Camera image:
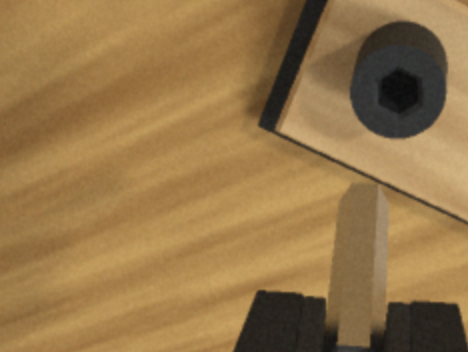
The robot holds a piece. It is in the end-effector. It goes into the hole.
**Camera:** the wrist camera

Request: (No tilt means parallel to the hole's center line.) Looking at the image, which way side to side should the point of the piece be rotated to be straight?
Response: Right
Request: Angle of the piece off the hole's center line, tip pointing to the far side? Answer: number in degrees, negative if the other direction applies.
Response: -0.1
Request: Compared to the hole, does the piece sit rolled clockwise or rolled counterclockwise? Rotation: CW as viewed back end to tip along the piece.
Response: counterclockwise
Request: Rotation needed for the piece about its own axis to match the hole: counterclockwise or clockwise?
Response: clockwise
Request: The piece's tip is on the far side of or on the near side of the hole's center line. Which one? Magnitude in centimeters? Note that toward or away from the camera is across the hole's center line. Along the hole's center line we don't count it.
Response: near side, 0.02 cm
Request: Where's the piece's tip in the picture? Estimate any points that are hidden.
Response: (364, 200)
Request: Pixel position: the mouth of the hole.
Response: (397, 94)
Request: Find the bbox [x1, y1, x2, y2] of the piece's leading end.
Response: [343, 183, 384, 217]
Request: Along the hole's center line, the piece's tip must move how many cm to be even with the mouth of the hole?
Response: 3.15 cm
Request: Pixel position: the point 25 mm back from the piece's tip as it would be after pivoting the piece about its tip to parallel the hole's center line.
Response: (342, 328)
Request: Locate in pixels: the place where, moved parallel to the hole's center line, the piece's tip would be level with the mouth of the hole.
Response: (382, 91)
